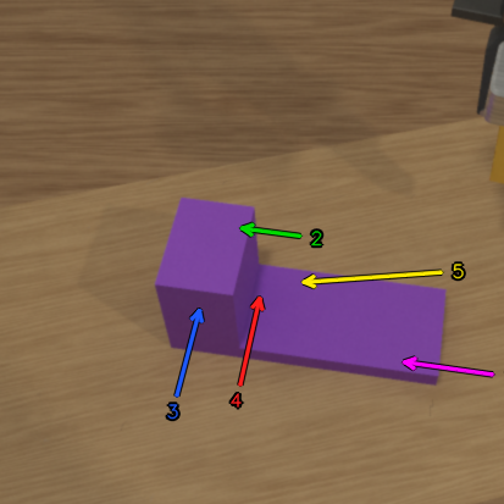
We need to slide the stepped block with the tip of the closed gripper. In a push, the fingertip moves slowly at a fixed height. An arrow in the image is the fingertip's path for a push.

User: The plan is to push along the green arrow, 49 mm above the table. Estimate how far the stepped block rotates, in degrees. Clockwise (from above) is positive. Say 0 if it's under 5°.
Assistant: -15
